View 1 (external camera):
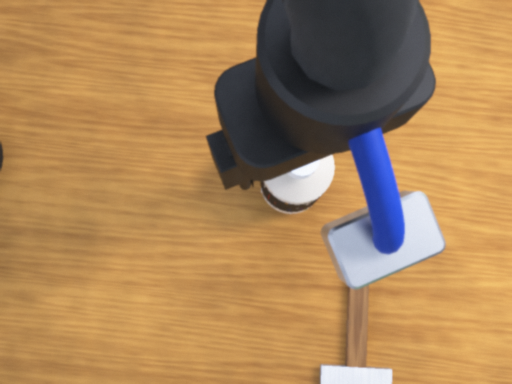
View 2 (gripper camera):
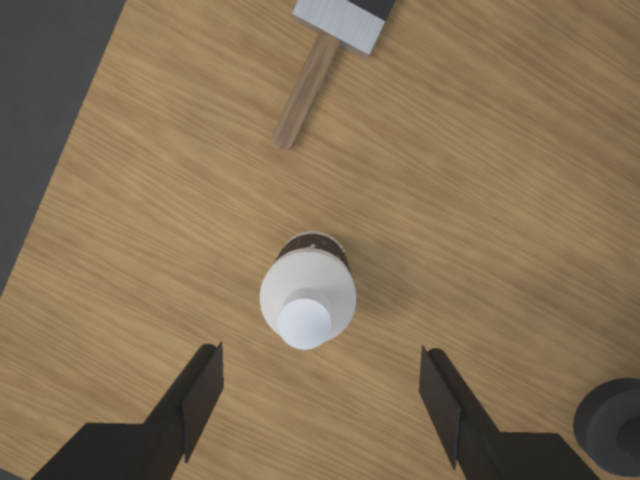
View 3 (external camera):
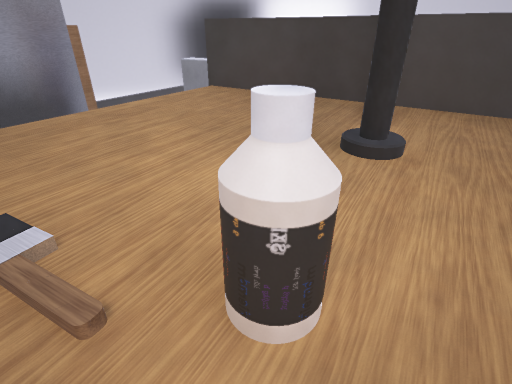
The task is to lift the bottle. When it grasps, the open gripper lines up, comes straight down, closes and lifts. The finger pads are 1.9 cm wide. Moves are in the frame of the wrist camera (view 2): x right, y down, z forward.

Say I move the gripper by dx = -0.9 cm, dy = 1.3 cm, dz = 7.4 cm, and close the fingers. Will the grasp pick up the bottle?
No.
